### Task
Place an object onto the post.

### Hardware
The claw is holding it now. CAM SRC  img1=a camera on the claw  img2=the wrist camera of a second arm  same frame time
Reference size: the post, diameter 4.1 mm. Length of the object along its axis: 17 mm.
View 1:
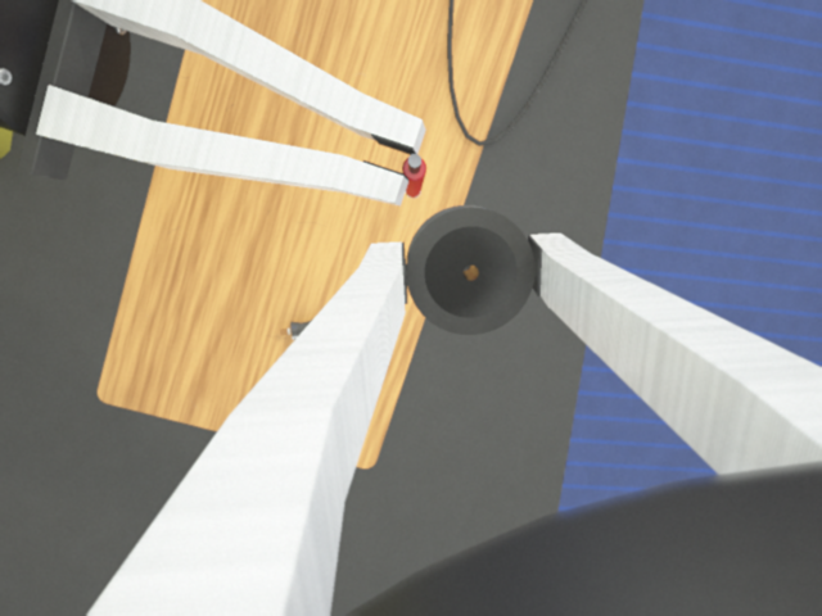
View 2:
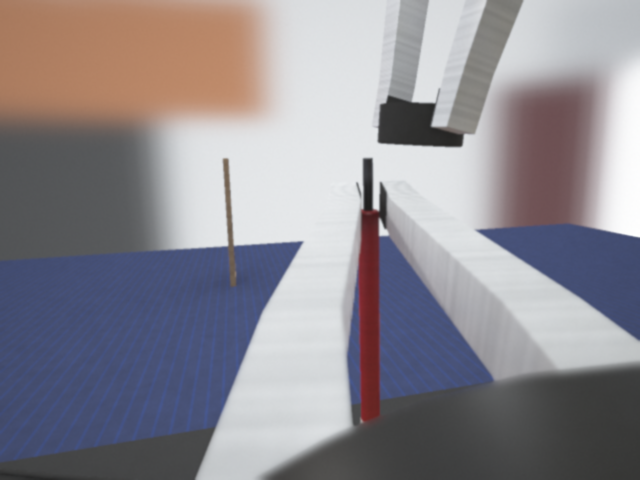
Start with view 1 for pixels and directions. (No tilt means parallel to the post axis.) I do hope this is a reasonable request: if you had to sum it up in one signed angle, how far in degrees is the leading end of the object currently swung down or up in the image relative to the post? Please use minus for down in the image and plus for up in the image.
+5°
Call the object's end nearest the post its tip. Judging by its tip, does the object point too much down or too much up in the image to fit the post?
up
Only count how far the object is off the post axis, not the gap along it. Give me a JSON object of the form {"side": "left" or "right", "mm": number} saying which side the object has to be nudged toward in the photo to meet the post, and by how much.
{"side": "left", "mm": 15}
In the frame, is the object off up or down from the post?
down
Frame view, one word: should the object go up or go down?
up
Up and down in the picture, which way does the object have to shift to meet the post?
Up
